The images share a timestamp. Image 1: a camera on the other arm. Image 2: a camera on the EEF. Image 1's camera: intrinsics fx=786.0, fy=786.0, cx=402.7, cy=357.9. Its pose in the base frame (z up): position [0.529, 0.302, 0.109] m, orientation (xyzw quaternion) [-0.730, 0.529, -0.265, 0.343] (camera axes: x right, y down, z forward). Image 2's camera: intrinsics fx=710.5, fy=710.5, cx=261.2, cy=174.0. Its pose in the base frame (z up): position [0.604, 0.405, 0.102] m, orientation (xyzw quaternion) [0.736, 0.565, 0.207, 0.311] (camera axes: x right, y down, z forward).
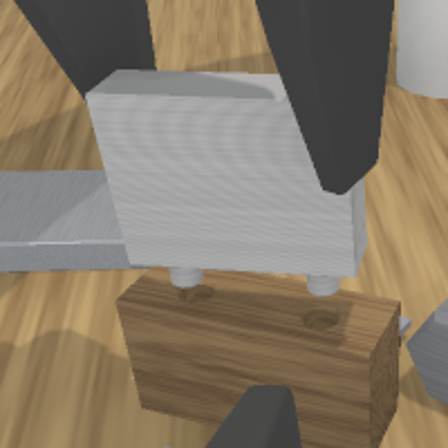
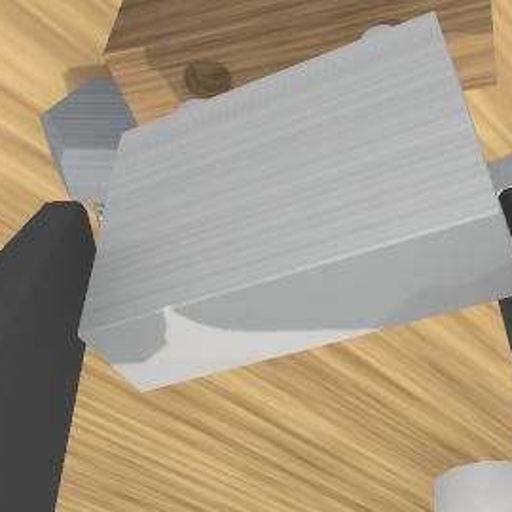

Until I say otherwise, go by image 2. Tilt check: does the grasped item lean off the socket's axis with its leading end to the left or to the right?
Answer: Left
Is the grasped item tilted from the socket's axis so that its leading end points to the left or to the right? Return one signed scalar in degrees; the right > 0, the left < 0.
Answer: -2
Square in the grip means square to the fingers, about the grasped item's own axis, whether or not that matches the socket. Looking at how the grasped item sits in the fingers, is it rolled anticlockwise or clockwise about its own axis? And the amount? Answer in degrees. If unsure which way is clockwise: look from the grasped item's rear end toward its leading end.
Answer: 23° anticlockwise
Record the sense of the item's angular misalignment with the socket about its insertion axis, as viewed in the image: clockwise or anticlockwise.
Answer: anticlockwise
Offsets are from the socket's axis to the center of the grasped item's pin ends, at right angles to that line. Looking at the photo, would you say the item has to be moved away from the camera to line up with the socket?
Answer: Yes
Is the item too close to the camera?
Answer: Yes.
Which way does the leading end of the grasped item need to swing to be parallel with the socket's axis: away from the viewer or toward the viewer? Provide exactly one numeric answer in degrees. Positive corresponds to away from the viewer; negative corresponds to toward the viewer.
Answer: -1
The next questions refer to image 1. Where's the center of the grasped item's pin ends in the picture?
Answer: [255, 285]
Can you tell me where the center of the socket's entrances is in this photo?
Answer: [257, 304]
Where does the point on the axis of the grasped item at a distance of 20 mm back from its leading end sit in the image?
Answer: [244, 212]
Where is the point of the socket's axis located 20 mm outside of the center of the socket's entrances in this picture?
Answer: [249, 236]
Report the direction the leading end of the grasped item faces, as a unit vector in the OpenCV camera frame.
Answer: [0.02, 0.79, 0.62]
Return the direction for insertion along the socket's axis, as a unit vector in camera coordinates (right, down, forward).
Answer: [-0.02, 0.78, 0.62]
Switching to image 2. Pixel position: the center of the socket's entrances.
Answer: [296, 64]
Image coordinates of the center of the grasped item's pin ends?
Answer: [286, 80]
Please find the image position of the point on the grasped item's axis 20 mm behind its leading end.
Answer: [288, 155]
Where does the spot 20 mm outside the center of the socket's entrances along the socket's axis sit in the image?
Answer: [295, 134]
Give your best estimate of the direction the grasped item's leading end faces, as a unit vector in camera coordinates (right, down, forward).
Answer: [0.01, -0.68, 0.73]
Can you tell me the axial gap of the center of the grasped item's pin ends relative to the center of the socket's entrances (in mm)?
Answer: 7.5
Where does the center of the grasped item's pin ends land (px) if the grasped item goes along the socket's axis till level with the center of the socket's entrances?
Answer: [287, 55]
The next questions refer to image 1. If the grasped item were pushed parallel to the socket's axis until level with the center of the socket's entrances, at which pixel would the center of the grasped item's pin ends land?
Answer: [258, 309]
